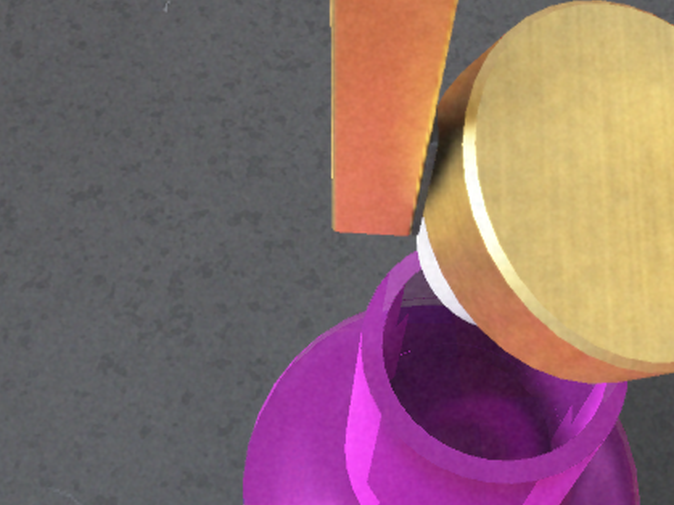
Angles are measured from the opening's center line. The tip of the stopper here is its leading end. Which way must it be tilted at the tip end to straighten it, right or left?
right
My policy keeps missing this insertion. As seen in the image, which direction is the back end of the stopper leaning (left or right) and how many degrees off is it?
Right, 21.7 degrees
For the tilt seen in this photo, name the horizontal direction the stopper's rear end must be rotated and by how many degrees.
Left, 21.7°
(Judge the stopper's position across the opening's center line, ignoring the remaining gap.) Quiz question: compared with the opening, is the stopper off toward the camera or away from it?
Away from it
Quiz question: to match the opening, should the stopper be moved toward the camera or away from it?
Toward it
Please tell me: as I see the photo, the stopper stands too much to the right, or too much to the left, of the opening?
Too much to the left
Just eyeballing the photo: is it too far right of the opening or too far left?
It's too far left.
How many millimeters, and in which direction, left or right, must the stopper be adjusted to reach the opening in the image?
5.7 mm, right
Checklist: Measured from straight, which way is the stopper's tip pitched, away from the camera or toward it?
The tip is pitched 11.3° away from the camera.
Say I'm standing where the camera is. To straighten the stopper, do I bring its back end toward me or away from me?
Away
